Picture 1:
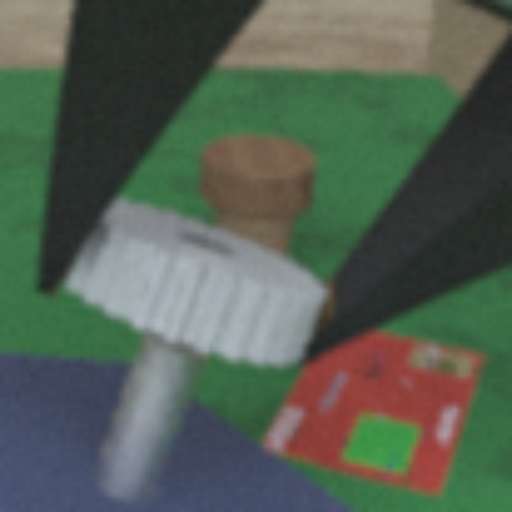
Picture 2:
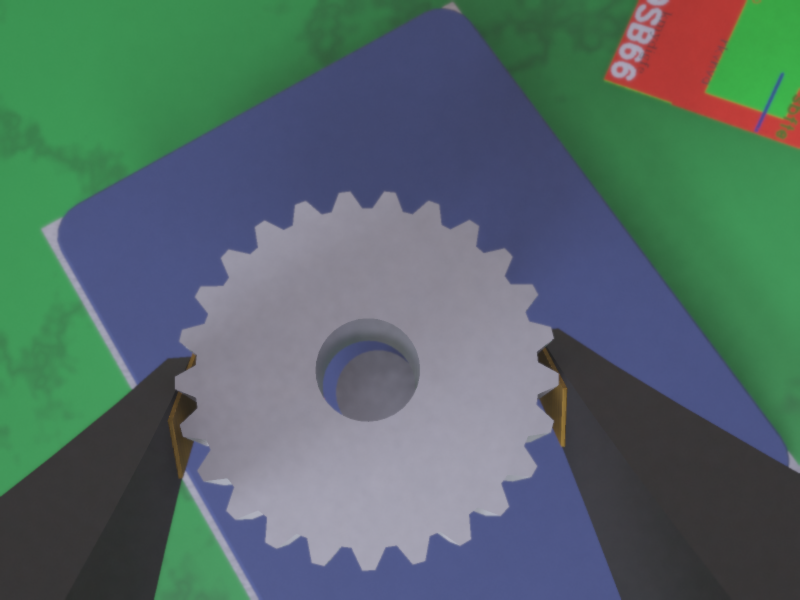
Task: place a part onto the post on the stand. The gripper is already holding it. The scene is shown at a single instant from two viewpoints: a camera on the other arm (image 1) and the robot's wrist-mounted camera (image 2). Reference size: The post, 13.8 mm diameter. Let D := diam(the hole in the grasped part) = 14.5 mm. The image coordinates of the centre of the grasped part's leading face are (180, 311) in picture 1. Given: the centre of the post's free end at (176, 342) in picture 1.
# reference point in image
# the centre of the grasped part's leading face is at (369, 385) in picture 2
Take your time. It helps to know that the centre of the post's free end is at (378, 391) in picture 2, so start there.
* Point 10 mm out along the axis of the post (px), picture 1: (192, 298)
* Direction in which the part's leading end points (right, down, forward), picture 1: [-0.34, 0.88, 0.35]
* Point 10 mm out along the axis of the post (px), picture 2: (378, 382)
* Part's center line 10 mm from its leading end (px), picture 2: (368, 375)
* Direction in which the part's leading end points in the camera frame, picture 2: [-0.03, 0.25, 0.97]
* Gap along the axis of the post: 6.7 mm
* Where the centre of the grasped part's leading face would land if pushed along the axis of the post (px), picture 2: (369, 392)
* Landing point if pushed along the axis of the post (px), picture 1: (169, 341)
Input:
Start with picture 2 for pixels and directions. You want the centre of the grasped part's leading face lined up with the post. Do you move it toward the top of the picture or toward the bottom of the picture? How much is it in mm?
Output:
0.1 mm up
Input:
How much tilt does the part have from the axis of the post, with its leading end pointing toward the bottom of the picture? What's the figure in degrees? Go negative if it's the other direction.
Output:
0
